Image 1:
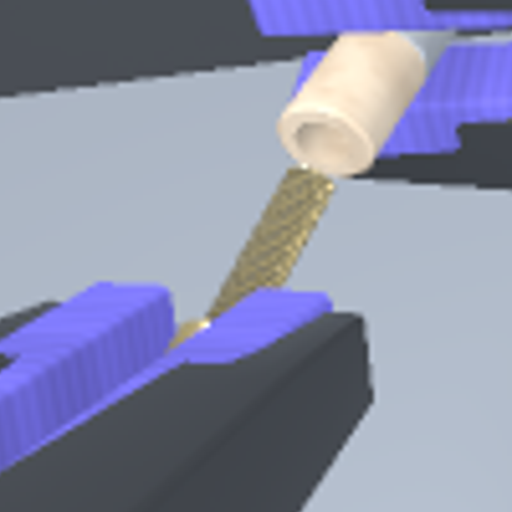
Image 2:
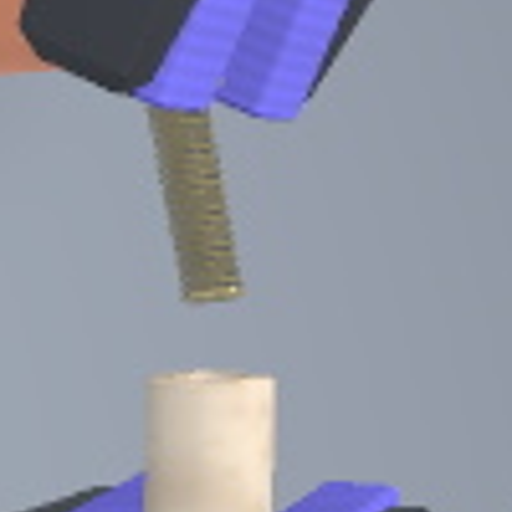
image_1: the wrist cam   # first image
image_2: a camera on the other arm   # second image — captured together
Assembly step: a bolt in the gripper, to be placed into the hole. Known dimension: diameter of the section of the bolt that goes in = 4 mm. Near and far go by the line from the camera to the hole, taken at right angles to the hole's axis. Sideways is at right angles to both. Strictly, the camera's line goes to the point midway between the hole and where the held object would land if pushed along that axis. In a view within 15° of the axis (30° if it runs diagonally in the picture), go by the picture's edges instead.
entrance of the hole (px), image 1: (323, 143)
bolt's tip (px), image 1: (311, 179)
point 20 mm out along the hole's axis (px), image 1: (209, 308)
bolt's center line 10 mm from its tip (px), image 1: (255, 281)
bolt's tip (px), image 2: (214, 298)
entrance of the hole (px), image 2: (212, 375)
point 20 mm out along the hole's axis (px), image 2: (219, 96)
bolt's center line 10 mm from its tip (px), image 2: (188, 160)
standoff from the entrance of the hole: 6 mm
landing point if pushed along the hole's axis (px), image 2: (212, 378)
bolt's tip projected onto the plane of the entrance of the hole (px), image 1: (340, 136)
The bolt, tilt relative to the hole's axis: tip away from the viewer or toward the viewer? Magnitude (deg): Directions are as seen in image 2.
12° toward
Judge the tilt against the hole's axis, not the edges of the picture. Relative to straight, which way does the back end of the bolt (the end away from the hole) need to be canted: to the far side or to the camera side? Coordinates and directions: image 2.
Camera side
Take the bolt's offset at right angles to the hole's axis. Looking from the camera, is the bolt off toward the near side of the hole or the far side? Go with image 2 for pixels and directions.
Near side
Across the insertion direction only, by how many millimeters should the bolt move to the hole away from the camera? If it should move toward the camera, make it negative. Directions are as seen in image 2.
+2 mm
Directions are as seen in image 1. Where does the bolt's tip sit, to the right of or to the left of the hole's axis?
right
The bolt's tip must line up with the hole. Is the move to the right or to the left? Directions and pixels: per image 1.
left
